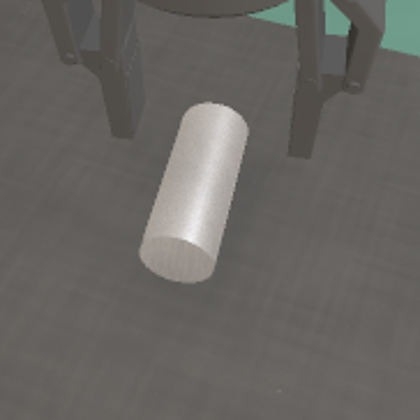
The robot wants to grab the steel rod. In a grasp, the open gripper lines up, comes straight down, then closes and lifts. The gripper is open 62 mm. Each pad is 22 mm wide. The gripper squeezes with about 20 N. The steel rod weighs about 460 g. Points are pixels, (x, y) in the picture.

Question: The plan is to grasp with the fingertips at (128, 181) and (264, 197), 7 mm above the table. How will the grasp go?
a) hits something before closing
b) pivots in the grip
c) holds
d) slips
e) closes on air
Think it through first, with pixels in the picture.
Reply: Way in: clear.
The fingers overlap it by 25 mm from their tips.
Width at the pads: 30 mm
Once gripped, the pads press on it head-on.
Weight: about 460 g
Center of mass: (197, 189), 8 mm horizontally from the middle of where it's gripped
The pads can hold that.
Answer: c
